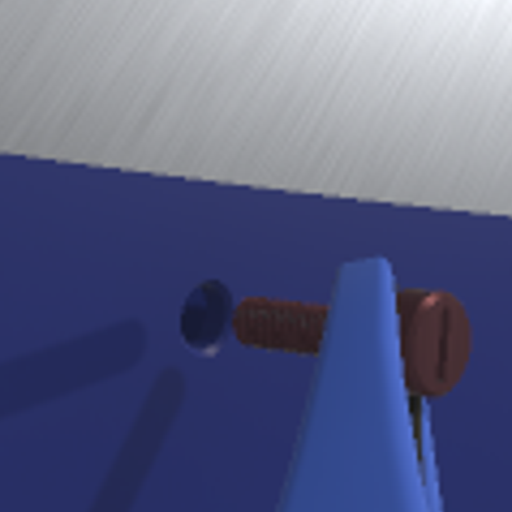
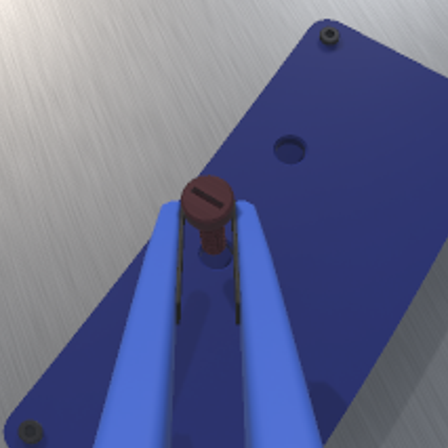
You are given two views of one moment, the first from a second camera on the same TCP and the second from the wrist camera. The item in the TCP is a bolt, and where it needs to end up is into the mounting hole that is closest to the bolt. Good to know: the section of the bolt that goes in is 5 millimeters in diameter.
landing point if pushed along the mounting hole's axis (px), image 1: [205, 313]
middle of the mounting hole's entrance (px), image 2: [217, 253]
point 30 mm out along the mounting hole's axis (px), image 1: [464, 364]
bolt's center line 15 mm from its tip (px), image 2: [209, 215]
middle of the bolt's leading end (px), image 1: [249, 321]
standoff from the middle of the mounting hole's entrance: 6 mm
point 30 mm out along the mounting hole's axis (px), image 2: [217, 193]

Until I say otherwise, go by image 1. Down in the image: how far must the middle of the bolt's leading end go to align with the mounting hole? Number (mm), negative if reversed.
0
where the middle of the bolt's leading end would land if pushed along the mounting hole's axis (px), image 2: [213, 253]
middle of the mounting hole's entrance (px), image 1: [207, 318]
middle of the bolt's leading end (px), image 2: [214, 244]

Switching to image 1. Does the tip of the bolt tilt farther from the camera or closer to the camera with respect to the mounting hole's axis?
farther

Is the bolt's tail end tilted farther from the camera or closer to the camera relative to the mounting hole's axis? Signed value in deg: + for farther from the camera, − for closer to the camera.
-2
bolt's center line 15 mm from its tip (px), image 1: [373, 337]

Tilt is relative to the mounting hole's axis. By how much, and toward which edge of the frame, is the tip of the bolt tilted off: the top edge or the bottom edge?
2° toward the bottom edge
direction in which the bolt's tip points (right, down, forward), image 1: [-0.79, 0.06, 0.61]

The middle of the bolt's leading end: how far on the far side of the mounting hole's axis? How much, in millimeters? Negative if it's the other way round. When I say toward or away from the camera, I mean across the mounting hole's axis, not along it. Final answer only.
0

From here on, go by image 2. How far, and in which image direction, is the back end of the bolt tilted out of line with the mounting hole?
3° to the left

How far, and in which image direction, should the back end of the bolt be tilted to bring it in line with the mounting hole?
3° to the right

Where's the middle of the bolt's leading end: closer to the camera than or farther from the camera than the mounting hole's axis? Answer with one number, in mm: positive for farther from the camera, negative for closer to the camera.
0
